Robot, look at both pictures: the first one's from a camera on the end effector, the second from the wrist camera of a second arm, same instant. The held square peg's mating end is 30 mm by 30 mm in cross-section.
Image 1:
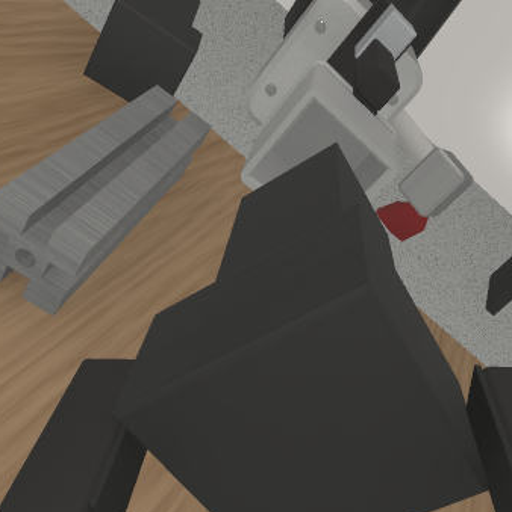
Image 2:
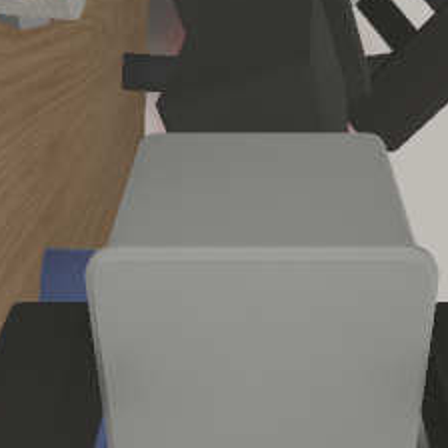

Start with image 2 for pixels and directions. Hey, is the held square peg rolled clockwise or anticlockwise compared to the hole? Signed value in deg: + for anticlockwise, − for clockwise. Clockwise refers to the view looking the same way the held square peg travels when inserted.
-18
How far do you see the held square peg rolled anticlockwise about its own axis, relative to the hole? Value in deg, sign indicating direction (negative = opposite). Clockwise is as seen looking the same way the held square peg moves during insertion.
-18
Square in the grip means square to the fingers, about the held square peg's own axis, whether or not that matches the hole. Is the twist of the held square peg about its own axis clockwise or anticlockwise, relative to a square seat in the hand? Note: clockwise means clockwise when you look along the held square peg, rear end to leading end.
anticlockwise
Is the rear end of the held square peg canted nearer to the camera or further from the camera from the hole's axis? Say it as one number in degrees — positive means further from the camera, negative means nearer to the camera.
0
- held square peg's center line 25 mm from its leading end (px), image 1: (315, 251)
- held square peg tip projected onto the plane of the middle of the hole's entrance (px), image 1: (320, 179)
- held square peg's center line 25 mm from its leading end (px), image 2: (264, 108)
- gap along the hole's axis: 28.3 mm
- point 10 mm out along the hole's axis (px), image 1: (316, 184)
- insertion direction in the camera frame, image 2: [0.00, 0.54, -0.84]
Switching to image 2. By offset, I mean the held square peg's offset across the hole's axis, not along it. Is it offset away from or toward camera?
Toward
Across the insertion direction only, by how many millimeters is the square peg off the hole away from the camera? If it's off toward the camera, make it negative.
-1.8 mm
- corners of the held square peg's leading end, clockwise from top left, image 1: (248, 197), (334, 146), (382, 231), (299, 275)
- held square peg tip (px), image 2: (257, 157)
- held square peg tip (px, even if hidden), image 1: (316, 215)
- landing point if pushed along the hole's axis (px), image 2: (256, 231)
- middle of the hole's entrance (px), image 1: (318, 173)
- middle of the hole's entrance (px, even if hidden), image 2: (262, 241)
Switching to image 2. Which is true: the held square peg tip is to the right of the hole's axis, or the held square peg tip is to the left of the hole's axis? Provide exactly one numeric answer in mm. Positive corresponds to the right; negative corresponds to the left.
-0.9
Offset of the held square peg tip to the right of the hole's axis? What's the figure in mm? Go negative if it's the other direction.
-0.9
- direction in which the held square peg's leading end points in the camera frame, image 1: [0.01, -0.56, 0.83]
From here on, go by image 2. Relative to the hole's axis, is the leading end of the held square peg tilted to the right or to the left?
left
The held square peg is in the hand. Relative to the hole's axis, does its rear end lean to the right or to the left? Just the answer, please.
right
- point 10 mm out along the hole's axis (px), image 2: (262, 211)
